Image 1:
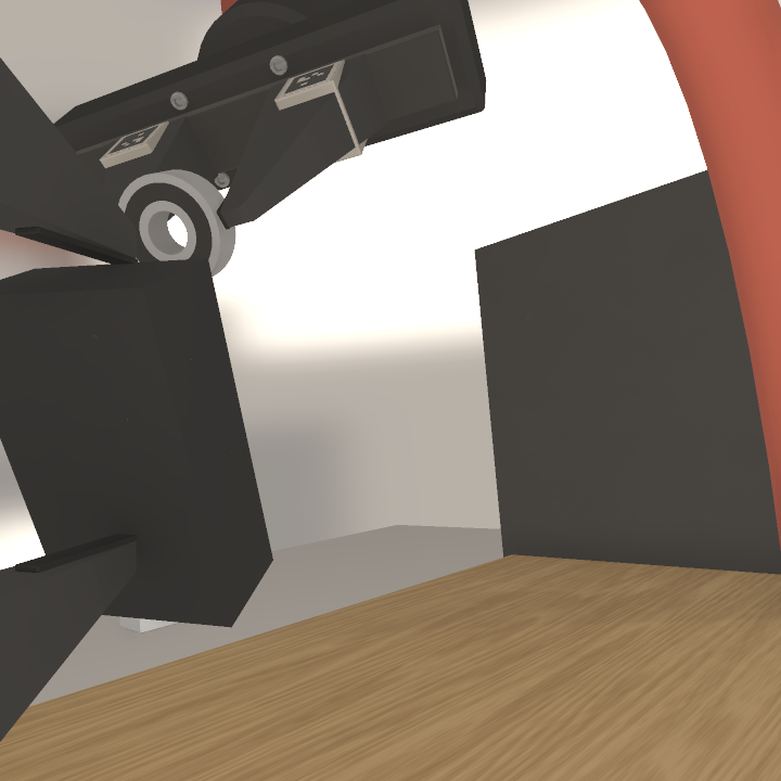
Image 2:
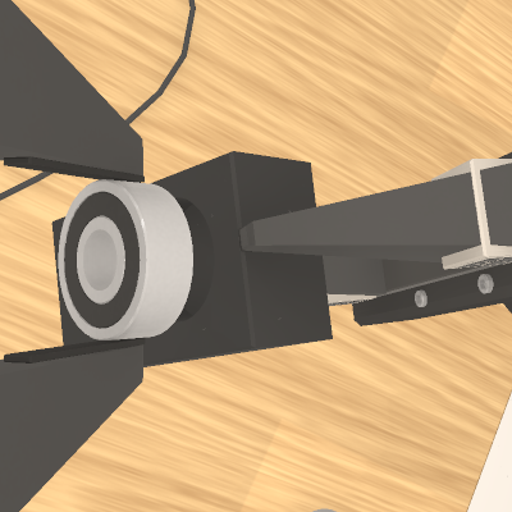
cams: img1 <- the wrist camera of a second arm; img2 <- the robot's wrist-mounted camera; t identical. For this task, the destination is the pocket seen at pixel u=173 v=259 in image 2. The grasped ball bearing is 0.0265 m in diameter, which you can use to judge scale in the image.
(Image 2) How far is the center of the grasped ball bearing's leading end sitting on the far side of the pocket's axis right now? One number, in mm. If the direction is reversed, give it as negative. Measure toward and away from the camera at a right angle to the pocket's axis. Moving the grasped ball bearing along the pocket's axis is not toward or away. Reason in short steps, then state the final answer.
Image 2: leading end at [145, 260], pocket at [173, 259]
Image 1: leading end at [167, 233], pocket at [154, 366]
Let g be the gap along the axis, d the offset away from image 2's camera, and s the offset downward in image 2
s ≈ 0.1 mm
In image 2 it looks 4.7 mm out along the axis: 0.81 g + 0.58 d = 4.7
In image 1 it looks -23.5 mm across the axis (down is positive): 0.95 d - 0.3 s = -23.5
Solving: g = 23.5 mm, d = -24.7 mm
Answer: -24.7

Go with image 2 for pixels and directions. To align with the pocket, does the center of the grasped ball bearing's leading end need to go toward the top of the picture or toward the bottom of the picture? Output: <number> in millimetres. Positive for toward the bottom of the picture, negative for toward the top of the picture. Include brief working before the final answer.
Leading end at [145, 260], pocket at [173, 259]
Gap along the axis ≈ 23.3 mm
Pushed straight in, it lands at [250, 260]
Its miss has a component of 0.7 px toward the bottom of the picture
Scale that way ≈ 4.82 px/mm
Offset = 0.7 / 4.82 = 0.1 mm
Answer: -0.1

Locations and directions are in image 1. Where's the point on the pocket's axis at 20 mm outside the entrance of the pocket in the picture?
[200, 336]

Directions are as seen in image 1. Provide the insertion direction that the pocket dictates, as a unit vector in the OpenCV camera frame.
[-0.22, 0.41, -0.88]

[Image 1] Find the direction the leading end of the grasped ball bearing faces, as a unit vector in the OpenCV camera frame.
[-0.23, 0.41, -0.88]

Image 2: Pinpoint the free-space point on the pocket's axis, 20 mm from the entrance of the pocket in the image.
[86, 259]

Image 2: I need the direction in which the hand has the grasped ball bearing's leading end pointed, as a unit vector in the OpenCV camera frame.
[0.59, 0.00, 0.81]

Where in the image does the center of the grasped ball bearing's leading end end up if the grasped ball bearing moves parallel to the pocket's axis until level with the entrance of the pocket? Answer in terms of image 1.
[105, 254]

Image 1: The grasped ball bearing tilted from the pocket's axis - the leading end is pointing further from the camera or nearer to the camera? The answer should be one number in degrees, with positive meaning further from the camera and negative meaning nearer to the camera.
0
